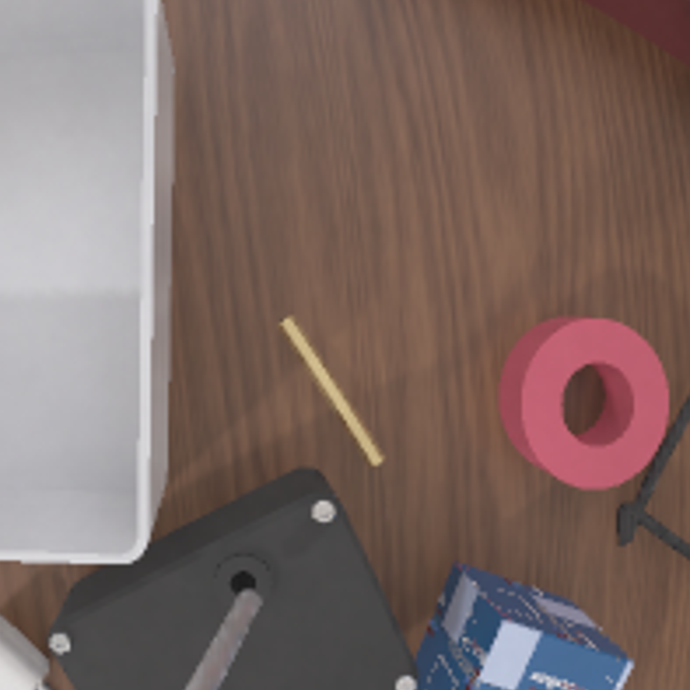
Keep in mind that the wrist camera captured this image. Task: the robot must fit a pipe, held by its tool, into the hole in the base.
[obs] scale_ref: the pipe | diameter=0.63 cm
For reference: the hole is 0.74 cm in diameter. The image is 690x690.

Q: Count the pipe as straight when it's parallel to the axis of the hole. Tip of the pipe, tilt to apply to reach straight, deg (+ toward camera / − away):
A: -4°
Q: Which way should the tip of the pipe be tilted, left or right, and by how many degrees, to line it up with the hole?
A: Left, 15 degrees
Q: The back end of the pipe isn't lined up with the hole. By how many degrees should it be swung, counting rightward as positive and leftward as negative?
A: +15°
